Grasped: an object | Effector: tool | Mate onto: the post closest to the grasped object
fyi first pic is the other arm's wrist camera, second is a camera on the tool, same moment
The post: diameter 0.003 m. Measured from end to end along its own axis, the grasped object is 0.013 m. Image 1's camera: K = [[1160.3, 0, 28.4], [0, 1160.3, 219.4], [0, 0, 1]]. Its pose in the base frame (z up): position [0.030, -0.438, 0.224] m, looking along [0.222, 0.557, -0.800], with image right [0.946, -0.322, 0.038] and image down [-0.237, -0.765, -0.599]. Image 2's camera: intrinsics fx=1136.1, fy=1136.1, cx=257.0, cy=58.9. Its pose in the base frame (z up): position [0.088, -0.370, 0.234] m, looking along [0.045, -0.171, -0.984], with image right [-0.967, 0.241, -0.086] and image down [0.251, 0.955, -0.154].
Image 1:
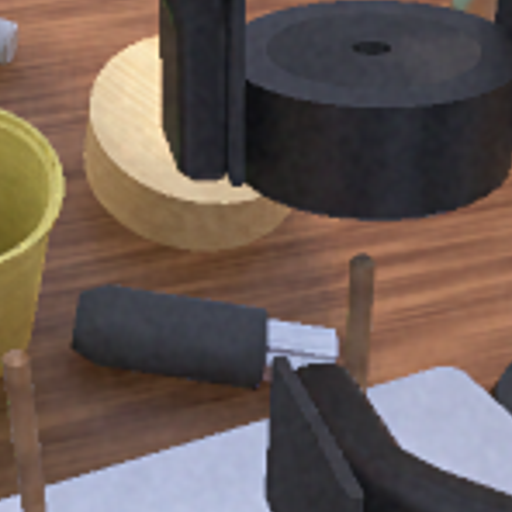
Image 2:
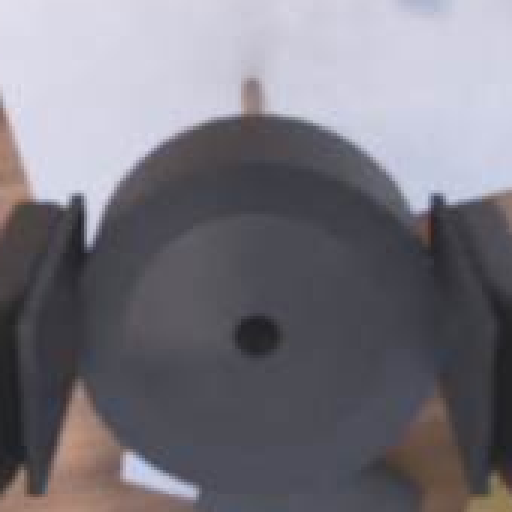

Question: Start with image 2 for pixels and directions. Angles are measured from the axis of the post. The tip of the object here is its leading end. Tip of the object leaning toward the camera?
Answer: Yes

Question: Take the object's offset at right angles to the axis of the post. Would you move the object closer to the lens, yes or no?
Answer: Yes

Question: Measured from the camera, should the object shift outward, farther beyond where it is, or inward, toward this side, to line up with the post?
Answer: Inward
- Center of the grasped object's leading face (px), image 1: x=363, y=156
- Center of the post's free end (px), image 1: x=363, y=257
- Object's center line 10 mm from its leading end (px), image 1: x=369, y=76
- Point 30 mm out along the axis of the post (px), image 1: x=378, y=21
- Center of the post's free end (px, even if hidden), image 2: x=256, y=198
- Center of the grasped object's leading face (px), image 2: x=257, y=267
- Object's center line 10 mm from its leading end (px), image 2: x=257, y=317
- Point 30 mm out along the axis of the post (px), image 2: x=262, y=329
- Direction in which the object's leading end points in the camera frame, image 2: [0.00, -0.26, 0.96]
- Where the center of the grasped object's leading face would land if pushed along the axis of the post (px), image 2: x=255, y=220
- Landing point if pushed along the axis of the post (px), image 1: x=357, y=246

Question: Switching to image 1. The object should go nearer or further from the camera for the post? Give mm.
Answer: Nearer, 2 mm.

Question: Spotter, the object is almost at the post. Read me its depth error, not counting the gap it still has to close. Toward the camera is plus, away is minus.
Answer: -2 mm
